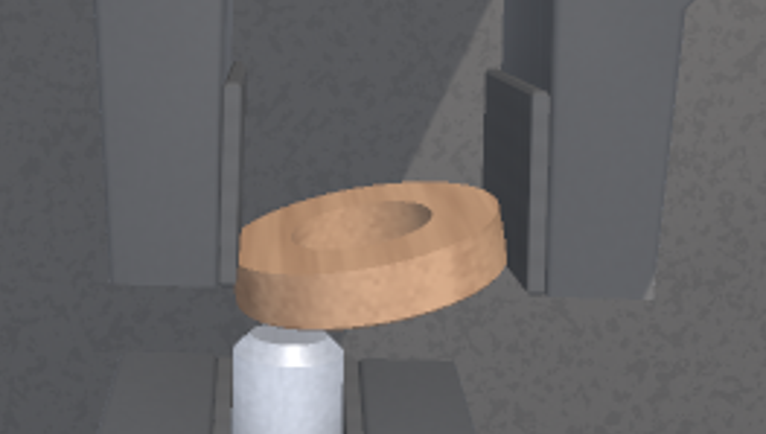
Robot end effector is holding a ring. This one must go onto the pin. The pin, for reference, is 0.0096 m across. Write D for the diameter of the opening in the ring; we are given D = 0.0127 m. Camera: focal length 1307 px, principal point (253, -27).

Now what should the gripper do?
Tilt the ring's rear end 12° right and 6° to the far side, pivoting on its leading end. Move the ring 7.0 mm left and 3.5 mm to the near side. Then guide it straight on.
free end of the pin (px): (289, 333)
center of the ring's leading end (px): (371, 276)
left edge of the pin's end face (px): (250, 332)
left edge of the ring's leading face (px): (237, 298)
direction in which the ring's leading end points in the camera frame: [0.19, 0.98, 0.09]
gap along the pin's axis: 4.4 mm
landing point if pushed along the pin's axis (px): (369, 326)
